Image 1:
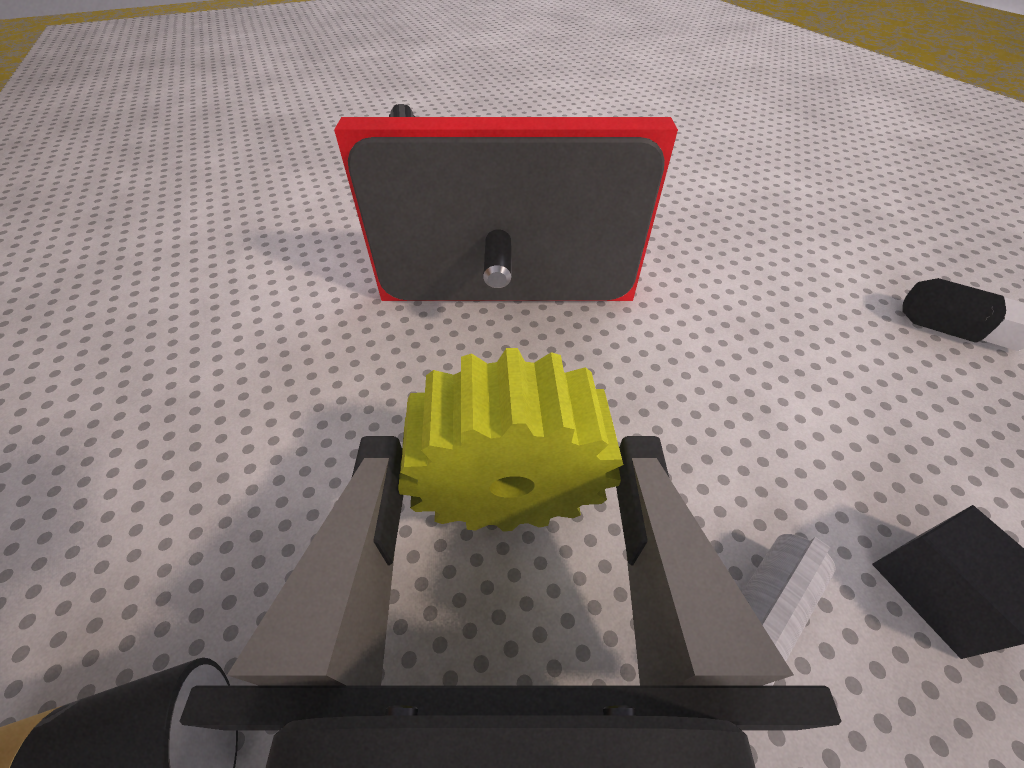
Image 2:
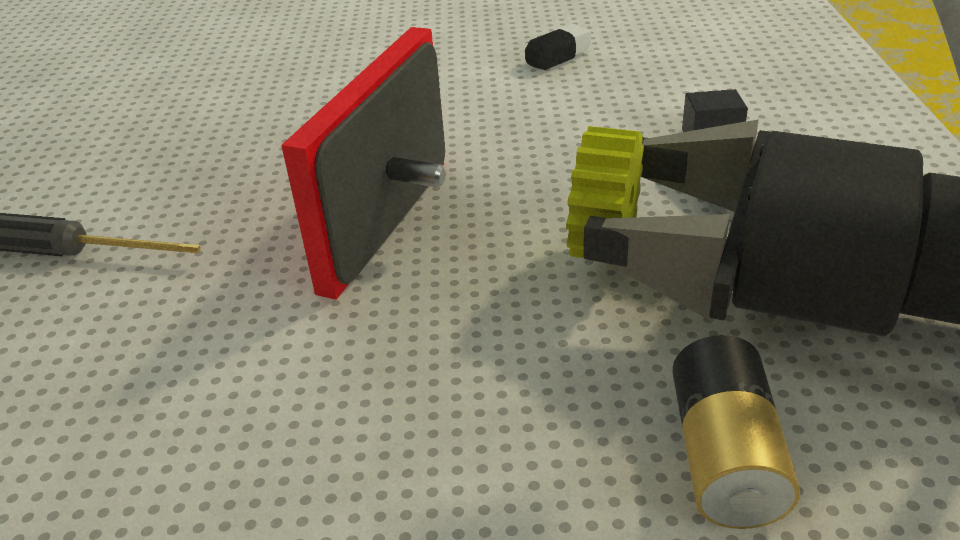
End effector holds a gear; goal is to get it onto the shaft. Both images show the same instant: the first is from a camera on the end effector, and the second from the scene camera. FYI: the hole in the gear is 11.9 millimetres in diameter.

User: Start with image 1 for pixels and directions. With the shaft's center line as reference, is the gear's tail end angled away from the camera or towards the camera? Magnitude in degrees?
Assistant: 0 degrees
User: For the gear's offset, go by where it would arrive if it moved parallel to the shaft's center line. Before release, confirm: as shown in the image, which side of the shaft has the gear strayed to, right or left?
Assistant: Right
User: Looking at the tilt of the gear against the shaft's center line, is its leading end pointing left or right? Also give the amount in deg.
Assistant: left, 4 degrees
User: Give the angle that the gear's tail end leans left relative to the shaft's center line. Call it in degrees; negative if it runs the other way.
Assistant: -4
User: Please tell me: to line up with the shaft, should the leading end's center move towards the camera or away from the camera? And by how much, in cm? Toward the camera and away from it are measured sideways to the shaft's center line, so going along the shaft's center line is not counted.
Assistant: away, 0.2 cm
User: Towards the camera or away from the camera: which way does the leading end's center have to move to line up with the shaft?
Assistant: away
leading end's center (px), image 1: (506, 417)
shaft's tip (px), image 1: (497, 279)
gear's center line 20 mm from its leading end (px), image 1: (511, 478)
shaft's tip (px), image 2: (442, 176)
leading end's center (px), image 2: (581, 192)
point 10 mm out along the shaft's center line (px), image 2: (462, 179)
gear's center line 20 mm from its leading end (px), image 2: (625, 197)
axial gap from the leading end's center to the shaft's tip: 6.6 cm
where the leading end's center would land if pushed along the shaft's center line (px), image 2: (445, 169)
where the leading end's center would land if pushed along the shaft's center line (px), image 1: (507, 276)
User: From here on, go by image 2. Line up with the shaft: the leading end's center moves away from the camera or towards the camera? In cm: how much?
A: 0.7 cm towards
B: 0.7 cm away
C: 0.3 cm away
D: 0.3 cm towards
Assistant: D
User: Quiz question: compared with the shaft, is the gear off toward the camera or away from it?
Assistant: Away from it
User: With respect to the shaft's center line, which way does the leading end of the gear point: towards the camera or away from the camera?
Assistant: towards
